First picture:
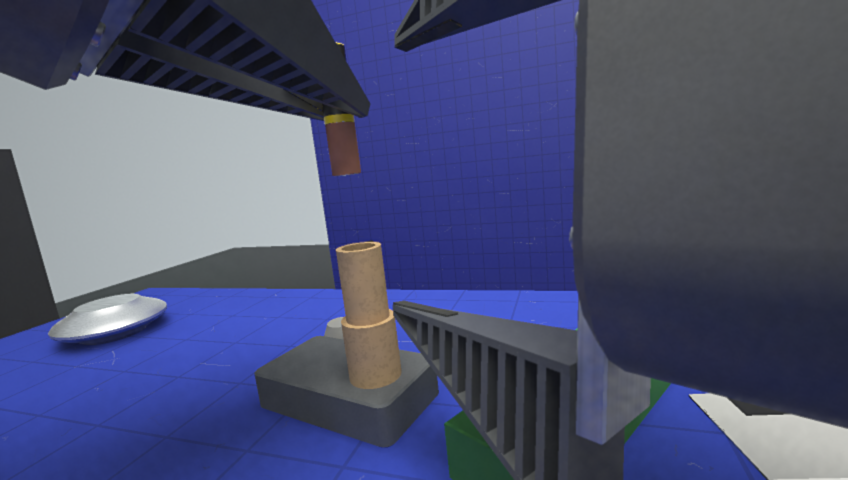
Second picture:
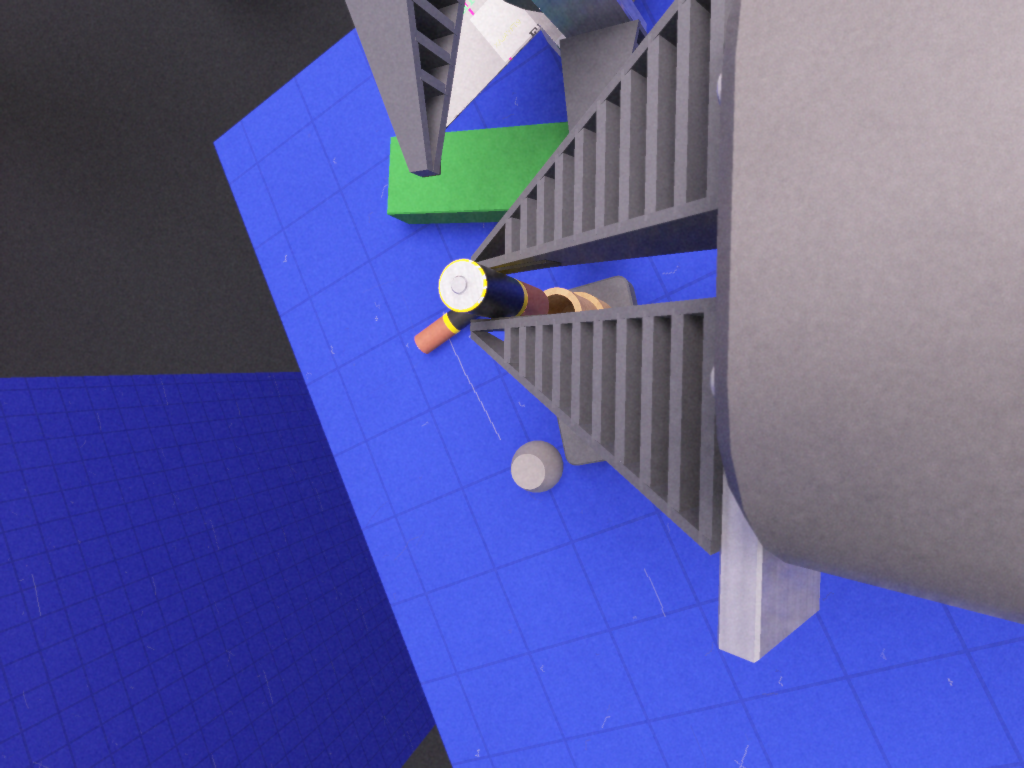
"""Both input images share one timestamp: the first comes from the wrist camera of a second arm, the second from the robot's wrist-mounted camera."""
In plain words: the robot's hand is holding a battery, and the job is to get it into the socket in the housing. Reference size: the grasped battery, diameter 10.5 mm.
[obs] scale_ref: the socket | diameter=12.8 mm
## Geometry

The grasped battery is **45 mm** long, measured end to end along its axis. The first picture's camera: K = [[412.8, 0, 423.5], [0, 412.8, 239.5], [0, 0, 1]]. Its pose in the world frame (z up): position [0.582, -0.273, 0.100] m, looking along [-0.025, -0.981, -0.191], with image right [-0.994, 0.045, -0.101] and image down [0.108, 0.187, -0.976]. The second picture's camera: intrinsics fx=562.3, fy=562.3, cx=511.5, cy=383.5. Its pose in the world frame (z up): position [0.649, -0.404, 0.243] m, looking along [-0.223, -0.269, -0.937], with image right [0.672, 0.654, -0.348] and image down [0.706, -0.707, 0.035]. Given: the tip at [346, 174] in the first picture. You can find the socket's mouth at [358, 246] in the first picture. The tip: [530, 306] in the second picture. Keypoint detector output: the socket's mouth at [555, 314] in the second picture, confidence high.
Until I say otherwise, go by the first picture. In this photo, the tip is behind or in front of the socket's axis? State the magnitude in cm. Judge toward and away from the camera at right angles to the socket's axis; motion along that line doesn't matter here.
In front, 0.04 cm
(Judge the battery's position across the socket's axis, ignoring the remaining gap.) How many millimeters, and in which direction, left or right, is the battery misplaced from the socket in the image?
0.7 mm, left
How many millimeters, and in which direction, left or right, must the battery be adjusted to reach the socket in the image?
0.7 mm, right
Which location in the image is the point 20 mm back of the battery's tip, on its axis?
[339, 118]
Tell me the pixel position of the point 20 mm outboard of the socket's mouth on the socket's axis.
[351, 194]
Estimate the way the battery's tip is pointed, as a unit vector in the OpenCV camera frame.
[0.10, 0.98, 0.19]
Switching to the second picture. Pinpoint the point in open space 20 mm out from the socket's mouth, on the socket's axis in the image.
[536, 308]
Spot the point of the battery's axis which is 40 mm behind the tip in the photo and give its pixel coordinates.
[469, 287]
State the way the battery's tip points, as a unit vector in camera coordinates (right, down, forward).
[0.35, -0.04, 0.94]
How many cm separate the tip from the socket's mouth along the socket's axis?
2.71 cm
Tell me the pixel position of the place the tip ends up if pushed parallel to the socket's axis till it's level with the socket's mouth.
[558, 314]
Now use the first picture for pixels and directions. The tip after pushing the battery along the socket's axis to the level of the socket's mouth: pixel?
[356, 247]
